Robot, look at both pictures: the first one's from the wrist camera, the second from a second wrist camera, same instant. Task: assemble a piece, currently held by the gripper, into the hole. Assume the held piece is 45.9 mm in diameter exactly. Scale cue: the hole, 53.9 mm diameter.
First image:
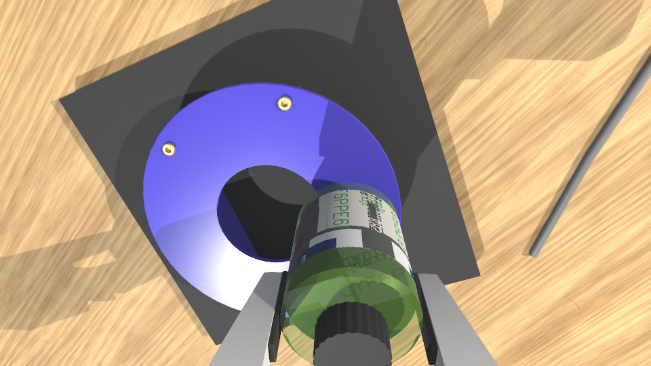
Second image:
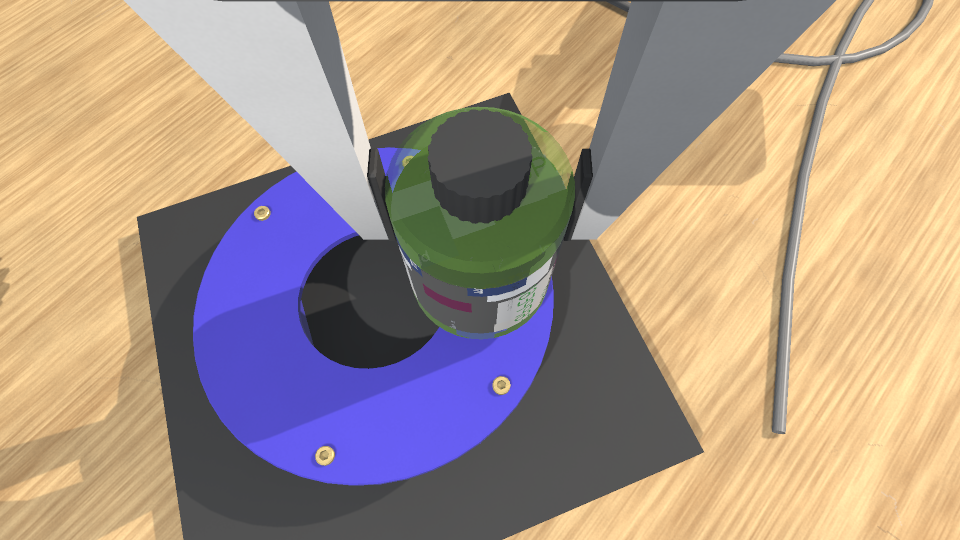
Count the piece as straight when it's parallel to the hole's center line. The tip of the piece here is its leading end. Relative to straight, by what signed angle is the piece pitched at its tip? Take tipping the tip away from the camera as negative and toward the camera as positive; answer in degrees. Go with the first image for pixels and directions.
+3°
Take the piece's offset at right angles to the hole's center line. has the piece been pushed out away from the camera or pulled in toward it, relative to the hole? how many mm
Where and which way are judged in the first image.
pulled in toward the camera, 11.4 mm
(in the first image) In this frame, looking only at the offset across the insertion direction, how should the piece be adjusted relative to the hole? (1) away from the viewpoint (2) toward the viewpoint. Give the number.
1
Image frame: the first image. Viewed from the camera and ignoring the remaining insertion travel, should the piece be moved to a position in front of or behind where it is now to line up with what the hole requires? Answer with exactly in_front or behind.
behind
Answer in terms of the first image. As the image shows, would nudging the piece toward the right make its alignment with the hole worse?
Yes
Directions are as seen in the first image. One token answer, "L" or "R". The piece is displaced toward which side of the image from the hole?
R
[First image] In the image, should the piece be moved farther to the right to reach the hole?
No
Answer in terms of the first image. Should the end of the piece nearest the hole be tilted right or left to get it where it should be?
right
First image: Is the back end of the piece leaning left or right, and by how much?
Right, 3°
